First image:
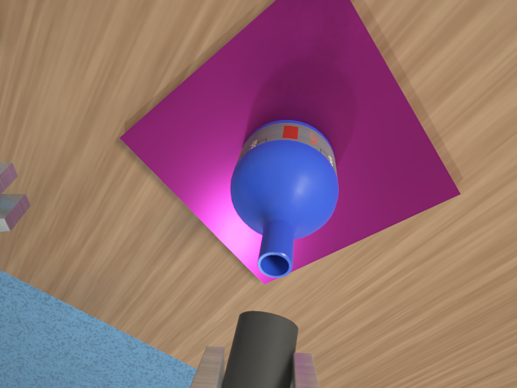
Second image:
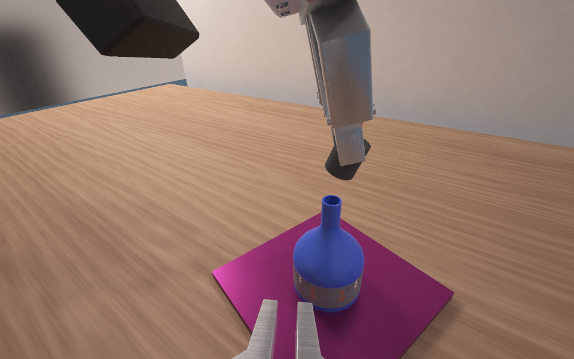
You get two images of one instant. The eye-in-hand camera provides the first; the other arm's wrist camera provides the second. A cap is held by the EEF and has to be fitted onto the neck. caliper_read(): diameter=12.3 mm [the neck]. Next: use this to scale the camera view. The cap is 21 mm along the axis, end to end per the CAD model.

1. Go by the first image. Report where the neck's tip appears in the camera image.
(274, 265)
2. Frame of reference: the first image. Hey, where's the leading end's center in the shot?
(268, 322)
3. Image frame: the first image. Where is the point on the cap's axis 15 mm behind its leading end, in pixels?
(257, 377)
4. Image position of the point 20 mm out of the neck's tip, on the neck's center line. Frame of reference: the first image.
(269, 313)
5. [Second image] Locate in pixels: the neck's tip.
(331, 200)
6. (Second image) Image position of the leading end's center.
(338, 170)
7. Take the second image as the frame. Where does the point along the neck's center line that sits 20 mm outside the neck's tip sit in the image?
(333, 172)
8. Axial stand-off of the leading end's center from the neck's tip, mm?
20.9 mm
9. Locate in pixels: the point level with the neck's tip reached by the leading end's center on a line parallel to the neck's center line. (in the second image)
(336, 200)
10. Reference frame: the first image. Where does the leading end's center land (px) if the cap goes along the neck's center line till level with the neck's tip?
(274, 271)
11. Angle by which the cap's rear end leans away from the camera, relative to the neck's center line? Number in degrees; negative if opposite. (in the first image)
+20
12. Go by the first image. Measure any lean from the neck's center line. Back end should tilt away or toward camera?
toward
